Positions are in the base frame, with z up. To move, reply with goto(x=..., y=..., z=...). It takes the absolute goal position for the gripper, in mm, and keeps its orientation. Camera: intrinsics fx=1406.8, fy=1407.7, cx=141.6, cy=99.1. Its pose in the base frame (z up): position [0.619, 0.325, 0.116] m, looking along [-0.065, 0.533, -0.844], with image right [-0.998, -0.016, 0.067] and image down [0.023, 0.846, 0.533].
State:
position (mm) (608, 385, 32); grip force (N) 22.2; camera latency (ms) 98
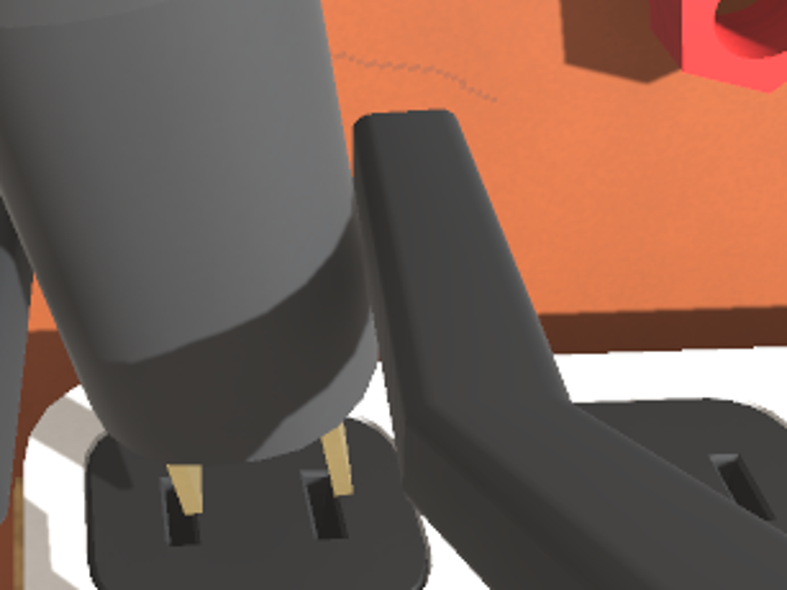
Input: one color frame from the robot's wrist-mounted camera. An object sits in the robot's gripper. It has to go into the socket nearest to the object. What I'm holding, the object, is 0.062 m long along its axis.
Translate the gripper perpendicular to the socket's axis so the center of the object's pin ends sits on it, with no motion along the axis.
goto(x=609, y=385, z=31)

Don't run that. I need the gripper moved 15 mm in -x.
goto(x=593, y=385, z=32)
